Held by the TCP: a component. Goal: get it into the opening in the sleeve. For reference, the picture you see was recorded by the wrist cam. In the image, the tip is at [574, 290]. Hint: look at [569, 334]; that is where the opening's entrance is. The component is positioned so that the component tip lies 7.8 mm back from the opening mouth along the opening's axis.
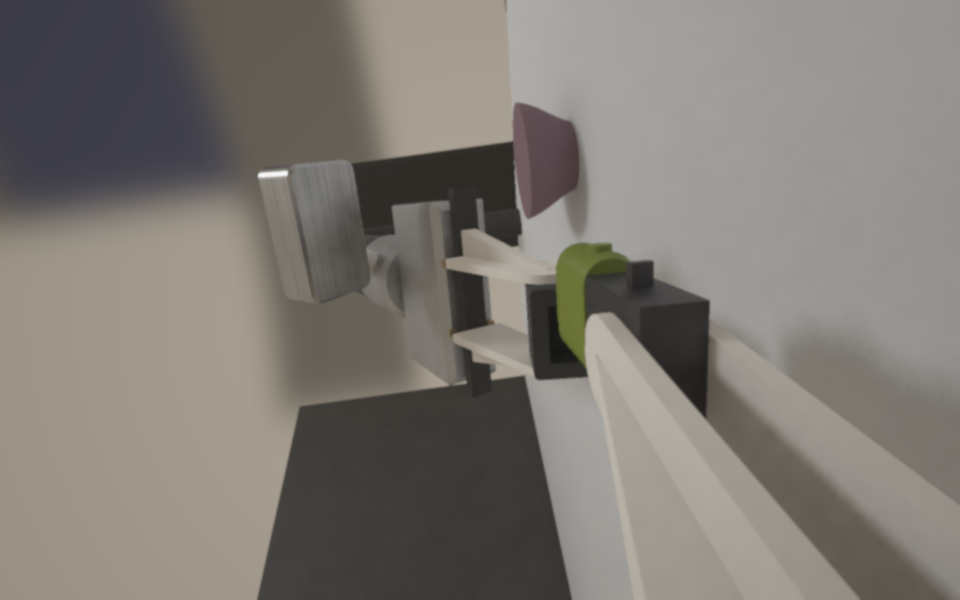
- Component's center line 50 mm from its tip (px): [639, 339]
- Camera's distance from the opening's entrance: 16.0 cm
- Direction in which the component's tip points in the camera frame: [-0.07, -0.23, 0.97]
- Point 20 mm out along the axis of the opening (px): [580, 354]
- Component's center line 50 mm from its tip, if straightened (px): [614, 341]
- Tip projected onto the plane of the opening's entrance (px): [570, 285]
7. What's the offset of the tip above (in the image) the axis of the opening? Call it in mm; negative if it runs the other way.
16.5
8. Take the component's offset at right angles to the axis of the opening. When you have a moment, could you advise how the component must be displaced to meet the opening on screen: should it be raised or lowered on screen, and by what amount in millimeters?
Lowered, 16.5 mm
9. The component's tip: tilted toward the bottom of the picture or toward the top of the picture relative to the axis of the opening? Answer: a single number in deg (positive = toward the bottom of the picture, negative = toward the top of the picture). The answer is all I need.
0.4
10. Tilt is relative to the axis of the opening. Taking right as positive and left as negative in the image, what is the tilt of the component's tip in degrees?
-5.8°
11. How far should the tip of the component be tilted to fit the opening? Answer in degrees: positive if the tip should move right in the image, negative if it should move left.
+5.8°
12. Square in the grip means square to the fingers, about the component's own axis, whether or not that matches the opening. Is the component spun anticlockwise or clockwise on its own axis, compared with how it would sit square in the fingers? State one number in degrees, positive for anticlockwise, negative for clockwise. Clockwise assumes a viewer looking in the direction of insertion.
-0.6
